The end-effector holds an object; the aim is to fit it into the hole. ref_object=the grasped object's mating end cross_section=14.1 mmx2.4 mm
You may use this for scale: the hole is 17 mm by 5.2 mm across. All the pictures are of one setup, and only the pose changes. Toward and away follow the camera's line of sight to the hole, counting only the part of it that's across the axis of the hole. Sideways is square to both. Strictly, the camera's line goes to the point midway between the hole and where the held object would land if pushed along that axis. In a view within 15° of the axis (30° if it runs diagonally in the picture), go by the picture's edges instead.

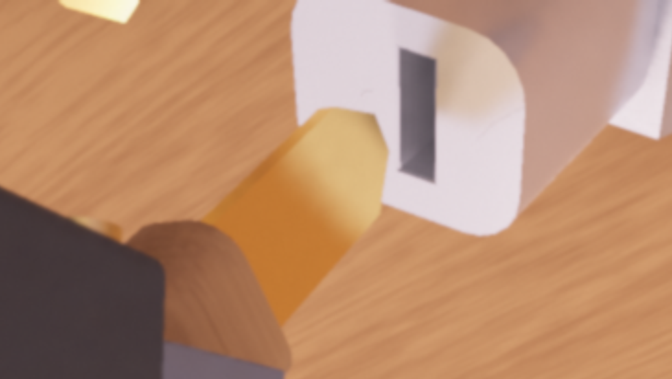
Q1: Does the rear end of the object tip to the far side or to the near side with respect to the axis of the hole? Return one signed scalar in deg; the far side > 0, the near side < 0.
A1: -4

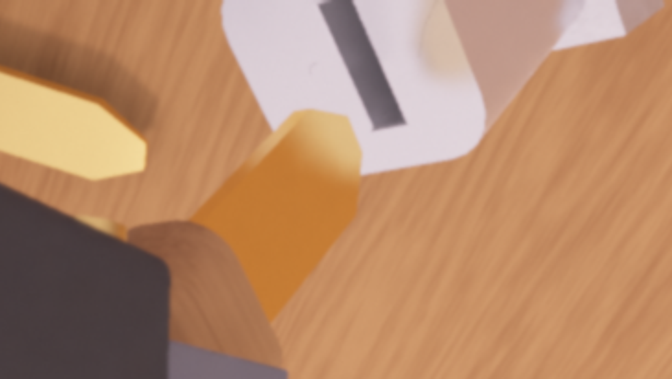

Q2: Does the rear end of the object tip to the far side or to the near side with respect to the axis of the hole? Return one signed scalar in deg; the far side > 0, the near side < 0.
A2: -3

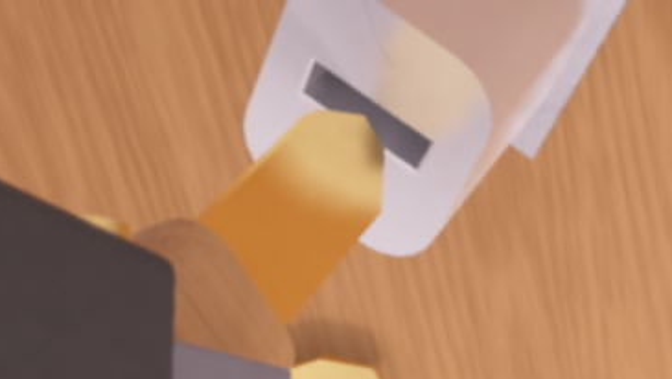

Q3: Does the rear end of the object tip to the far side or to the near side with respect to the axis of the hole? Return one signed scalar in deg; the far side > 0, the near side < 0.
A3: -1

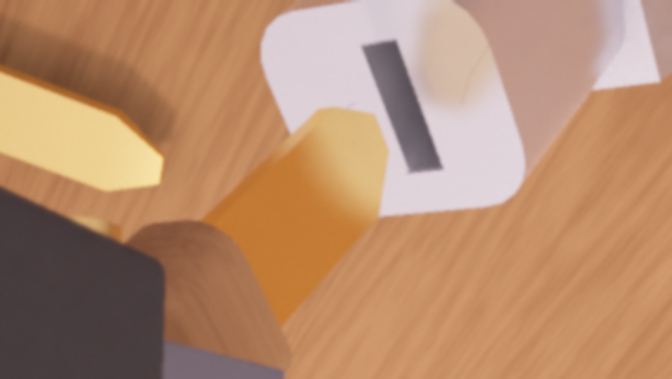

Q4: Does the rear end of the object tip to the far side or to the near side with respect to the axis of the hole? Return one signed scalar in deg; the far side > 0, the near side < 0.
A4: 0

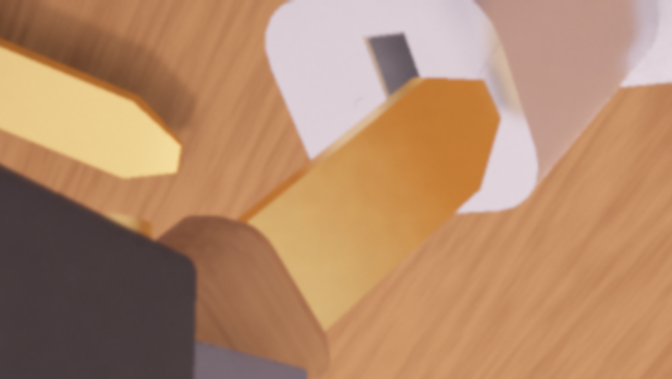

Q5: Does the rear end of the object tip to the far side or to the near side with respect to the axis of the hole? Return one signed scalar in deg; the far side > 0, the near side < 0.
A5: 14

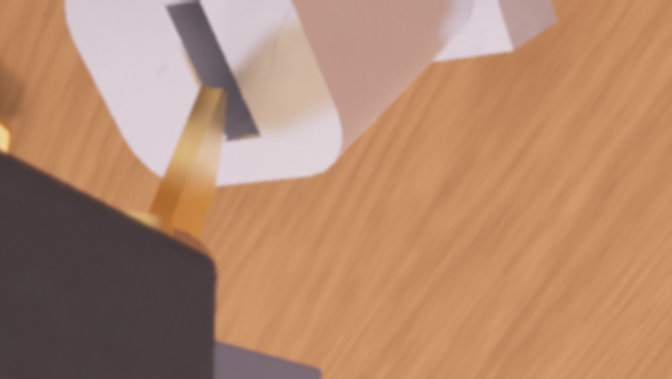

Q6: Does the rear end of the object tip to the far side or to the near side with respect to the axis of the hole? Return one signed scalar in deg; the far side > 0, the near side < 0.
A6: -13

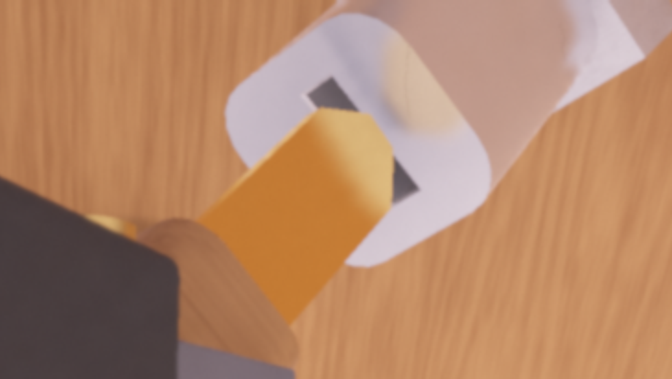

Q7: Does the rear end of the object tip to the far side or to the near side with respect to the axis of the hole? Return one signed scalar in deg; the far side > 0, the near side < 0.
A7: 0

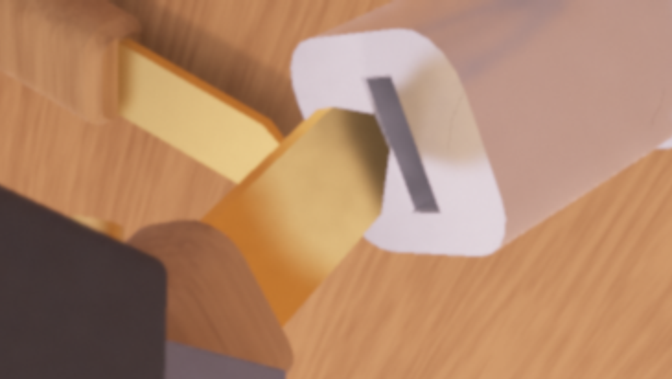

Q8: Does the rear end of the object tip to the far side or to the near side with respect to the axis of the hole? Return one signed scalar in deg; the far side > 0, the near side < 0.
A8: -18
